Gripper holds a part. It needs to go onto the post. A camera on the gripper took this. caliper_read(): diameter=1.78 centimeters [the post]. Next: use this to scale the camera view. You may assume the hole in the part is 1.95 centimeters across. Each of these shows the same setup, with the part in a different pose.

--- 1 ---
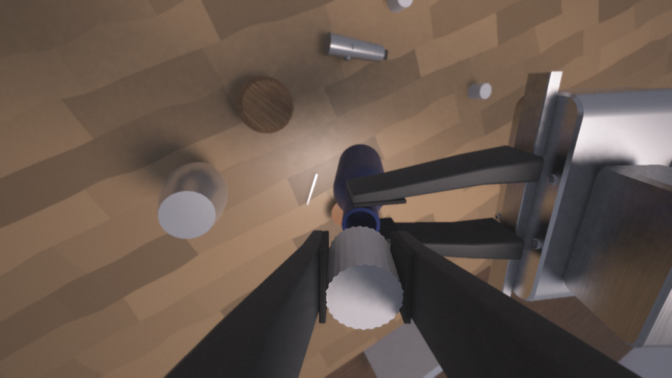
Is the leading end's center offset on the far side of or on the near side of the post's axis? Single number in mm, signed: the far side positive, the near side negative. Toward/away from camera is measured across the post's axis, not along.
0
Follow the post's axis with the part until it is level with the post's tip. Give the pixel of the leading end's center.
x=359, y=225

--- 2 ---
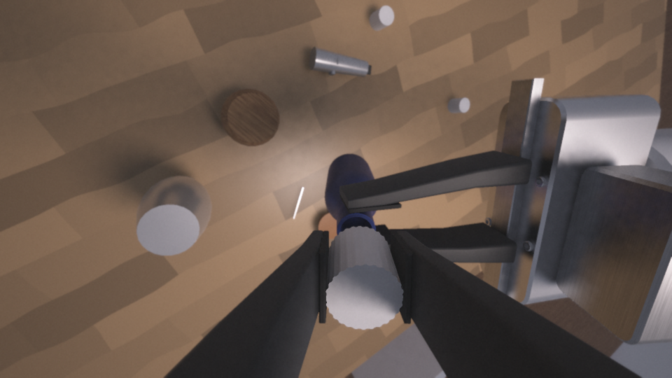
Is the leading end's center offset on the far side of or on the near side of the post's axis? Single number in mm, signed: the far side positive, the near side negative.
0
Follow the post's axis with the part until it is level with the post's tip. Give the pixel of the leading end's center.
x=356, y=231

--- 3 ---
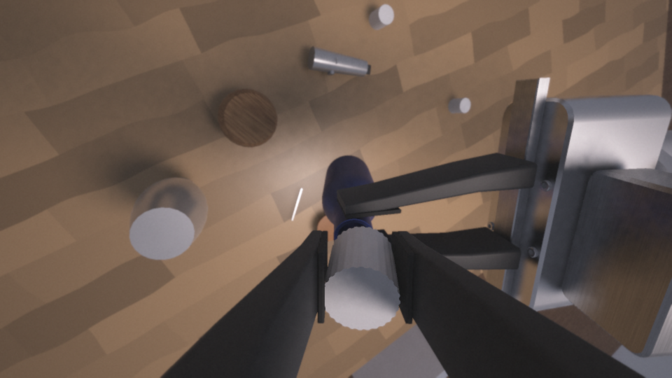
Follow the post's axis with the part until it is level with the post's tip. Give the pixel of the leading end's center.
x=359, y=237

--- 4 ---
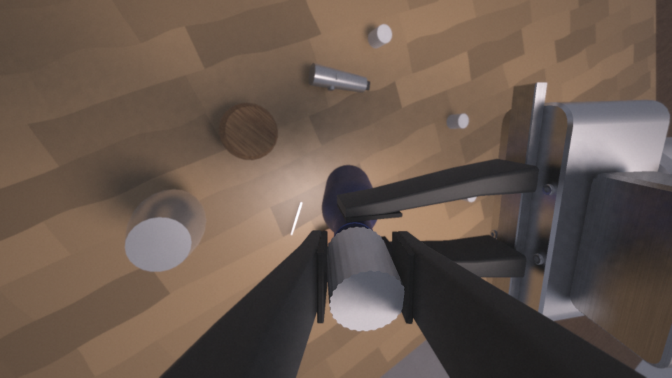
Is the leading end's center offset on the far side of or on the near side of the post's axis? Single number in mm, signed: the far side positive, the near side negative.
0
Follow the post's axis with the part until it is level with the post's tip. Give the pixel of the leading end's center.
x=354, y=242

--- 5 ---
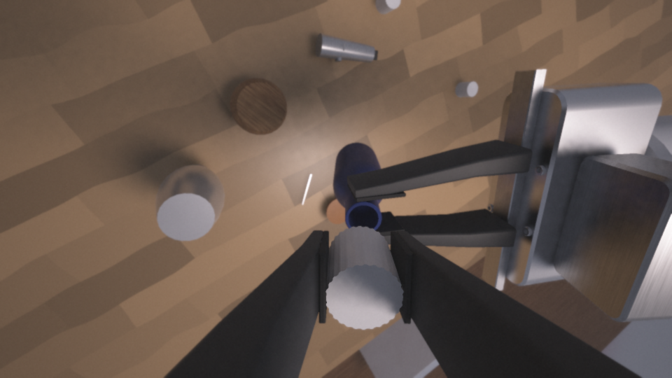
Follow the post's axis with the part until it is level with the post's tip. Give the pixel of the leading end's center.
x=356, y=219

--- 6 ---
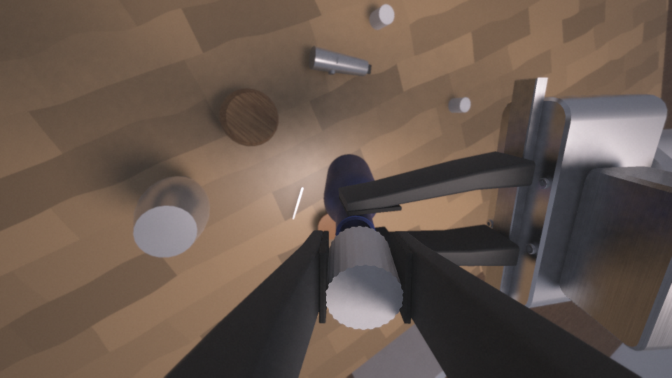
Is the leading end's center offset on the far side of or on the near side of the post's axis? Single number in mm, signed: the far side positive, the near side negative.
0
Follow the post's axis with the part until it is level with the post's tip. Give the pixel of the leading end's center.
x=356, y=234

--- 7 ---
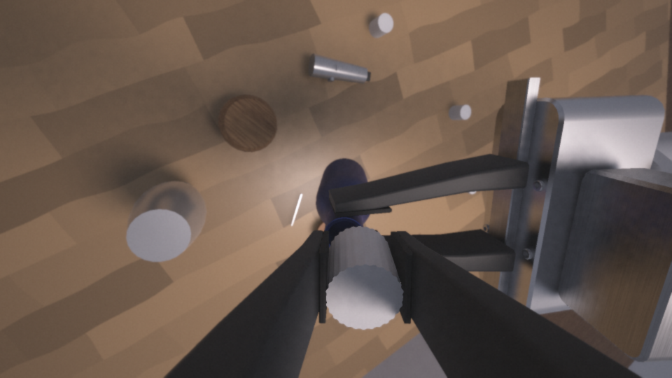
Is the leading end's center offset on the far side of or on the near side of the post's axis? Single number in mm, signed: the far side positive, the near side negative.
1
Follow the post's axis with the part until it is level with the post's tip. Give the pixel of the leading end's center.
x=357, y=239

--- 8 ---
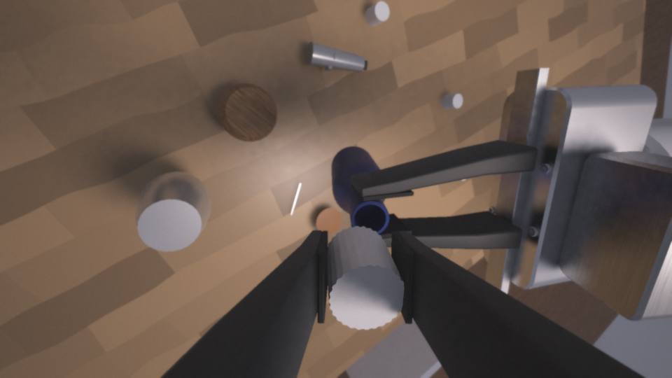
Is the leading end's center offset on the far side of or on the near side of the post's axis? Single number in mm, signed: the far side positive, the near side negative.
2
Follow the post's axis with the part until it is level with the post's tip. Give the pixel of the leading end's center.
x=351, y=228
